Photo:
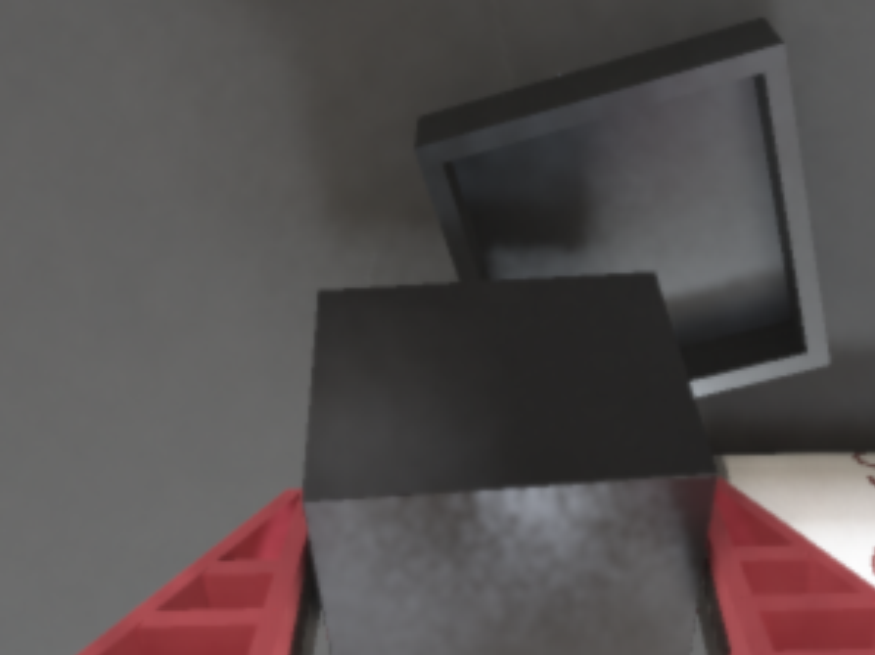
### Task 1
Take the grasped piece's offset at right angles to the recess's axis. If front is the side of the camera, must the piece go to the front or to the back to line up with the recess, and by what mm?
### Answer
To the front, 7 mm.
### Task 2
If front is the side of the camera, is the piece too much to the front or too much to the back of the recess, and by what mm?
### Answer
Too much to the back, 7 mm.
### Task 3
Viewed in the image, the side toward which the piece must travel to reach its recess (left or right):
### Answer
Right
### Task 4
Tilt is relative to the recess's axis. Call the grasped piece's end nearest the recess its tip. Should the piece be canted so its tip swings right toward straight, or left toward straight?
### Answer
Right
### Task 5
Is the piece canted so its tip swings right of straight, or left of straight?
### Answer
Left
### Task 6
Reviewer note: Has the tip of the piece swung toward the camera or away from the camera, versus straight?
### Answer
The tip has swung 8° toward the camera.
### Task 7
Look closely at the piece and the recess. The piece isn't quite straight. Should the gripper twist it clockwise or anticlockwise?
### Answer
anticlockwise
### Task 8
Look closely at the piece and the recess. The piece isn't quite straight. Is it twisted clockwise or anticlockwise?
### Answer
clockwise
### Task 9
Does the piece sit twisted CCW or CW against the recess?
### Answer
It sits twisted 15° CW.
